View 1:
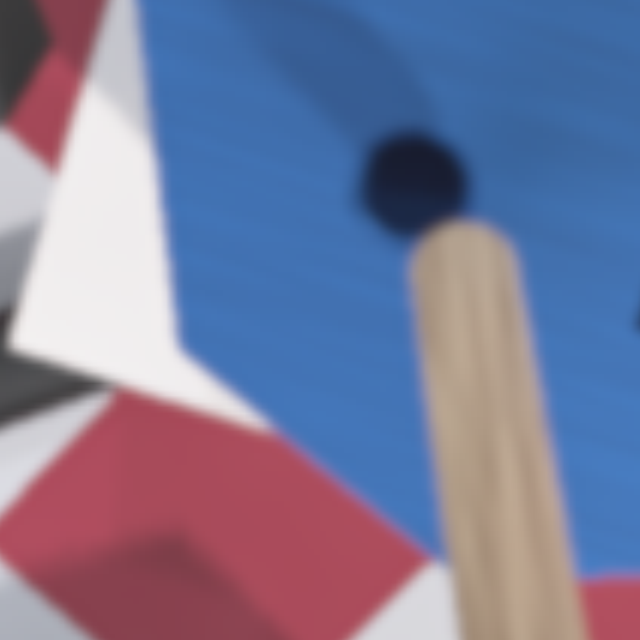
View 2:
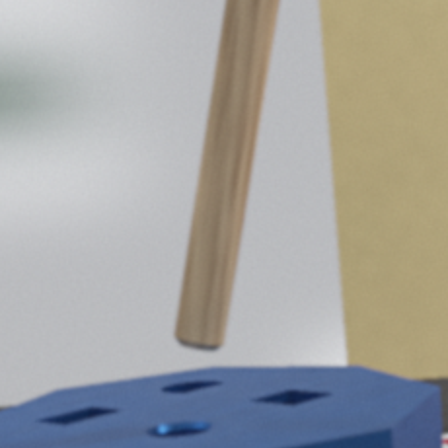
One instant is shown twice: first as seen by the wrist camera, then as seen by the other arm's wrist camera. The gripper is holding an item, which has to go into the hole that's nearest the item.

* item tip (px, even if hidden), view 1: (461, 261)
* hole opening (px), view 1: (412, 191)
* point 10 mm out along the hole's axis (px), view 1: (393, 241)
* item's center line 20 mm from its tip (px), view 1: (491, 450)
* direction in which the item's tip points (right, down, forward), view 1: [-0.10, -0.44, 0.89]
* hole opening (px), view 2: (180, 429)
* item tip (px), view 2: (197, 348)
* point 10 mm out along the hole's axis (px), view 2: (170, 347)
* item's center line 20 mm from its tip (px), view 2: (223, 183)
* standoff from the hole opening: 9.2 mm
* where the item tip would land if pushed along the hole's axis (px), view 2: (205, 422)
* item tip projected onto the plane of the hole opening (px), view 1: (475, 213)

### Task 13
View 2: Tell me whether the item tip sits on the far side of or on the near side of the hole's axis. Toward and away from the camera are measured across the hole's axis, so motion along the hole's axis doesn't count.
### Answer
far side

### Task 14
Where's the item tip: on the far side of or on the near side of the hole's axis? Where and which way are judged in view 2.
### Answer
far side

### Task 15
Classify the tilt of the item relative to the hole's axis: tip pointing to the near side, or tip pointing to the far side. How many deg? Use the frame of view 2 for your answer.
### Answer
2 degrees to the near side

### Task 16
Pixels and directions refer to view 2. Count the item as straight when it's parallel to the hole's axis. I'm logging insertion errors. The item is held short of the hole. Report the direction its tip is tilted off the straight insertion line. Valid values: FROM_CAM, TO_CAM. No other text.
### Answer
TO_CAM

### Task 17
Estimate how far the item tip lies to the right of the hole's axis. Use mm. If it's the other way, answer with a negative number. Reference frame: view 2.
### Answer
3.2

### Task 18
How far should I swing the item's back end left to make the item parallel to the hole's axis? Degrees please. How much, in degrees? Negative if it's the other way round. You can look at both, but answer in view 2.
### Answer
15

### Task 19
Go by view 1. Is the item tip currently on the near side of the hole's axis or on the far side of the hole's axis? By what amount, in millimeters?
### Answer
0.1 mm to the far side
